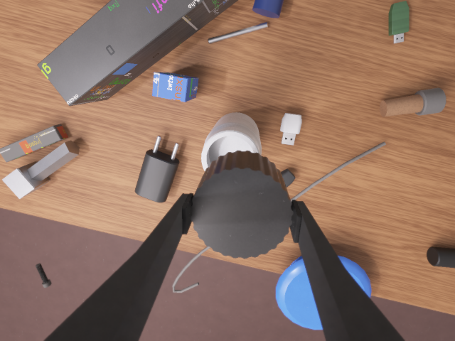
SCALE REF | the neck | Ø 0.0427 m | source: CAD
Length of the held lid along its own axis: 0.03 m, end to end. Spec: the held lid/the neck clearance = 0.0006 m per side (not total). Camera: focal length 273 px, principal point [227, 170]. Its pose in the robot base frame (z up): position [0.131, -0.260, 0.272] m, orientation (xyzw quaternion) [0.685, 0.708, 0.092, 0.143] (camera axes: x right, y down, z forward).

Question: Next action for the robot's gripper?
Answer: Move the held lid 10.3 mm to the left and 5.2 mm toward the viewer. Then guide it straight on.
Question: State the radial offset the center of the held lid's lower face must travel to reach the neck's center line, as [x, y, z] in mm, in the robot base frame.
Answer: [-6.2, -9.7, 0.0]
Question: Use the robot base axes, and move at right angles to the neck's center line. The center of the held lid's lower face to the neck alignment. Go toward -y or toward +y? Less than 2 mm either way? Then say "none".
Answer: -y
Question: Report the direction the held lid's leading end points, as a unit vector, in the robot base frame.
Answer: [-0.01, 0.00, -1.00]
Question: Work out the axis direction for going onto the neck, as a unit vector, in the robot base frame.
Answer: [0.00, 0.00, -1.00]
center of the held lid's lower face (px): [242, 191]
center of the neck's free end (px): [230, 159]
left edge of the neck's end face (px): [202, 155]
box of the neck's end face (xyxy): [202, 131, 258, 186]
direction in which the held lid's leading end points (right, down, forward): [0.07, -0.33, 0.94]
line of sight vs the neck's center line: 17°
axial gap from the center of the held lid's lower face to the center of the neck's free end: 41.0 mm
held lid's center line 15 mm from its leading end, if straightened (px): [241, 202]
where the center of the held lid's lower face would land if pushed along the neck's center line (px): [243, 168]
